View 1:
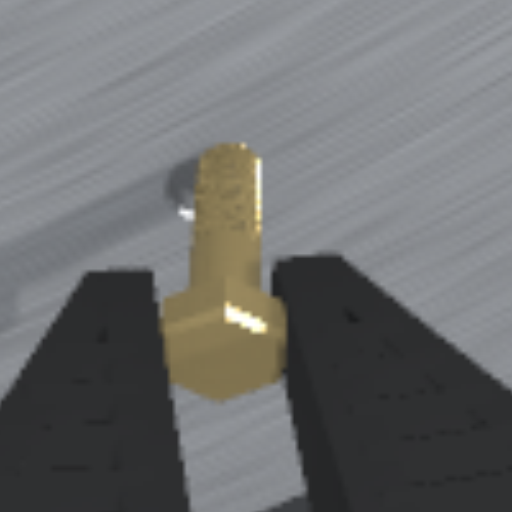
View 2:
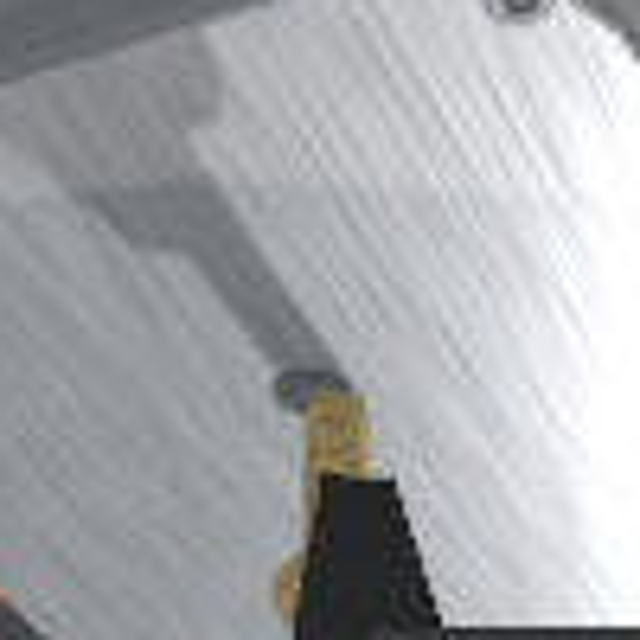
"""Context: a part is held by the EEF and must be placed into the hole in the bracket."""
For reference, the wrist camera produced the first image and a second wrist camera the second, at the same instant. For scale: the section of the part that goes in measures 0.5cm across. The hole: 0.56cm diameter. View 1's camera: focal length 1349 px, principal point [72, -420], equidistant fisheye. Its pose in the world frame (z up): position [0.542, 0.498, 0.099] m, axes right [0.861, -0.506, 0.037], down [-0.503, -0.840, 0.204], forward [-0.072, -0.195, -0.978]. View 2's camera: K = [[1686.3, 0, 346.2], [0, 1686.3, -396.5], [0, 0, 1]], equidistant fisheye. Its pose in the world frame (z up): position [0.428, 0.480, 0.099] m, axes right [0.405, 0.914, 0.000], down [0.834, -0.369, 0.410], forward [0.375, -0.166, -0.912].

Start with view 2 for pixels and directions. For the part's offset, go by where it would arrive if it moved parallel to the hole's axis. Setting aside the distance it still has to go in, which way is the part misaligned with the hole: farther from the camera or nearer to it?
Farther
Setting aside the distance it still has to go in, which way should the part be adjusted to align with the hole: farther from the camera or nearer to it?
Nearer
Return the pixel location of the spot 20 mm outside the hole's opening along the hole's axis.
[305, 608]
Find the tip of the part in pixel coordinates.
[336, 412]
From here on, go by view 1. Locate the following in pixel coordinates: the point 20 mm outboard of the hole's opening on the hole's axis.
[242, 367]
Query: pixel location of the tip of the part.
[229, 167]
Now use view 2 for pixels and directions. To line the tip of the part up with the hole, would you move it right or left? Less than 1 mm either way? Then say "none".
left
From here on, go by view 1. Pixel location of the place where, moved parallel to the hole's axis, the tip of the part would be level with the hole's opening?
[228, 163]
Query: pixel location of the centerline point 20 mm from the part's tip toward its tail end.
[221, 348]
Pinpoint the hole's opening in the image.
[205, 187]
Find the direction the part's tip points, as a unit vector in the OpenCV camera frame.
[0.12, -0.20, 0.97]
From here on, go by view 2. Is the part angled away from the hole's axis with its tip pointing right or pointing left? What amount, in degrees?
left, 1 degree
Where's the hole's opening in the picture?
[309, 392]
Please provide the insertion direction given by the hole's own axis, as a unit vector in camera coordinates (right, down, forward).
[0.00, -0.41, 0.91]
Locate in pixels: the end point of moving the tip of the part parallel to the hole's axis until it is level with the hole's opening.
[336, 407]
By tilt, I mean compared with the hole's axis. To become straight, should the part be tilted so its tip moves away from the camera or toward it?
It should be tilted so its tip moves toward the camera.
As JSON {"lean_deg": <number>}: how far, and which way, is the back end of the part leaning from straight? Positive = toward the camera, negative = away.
{"lean_deg": 9}
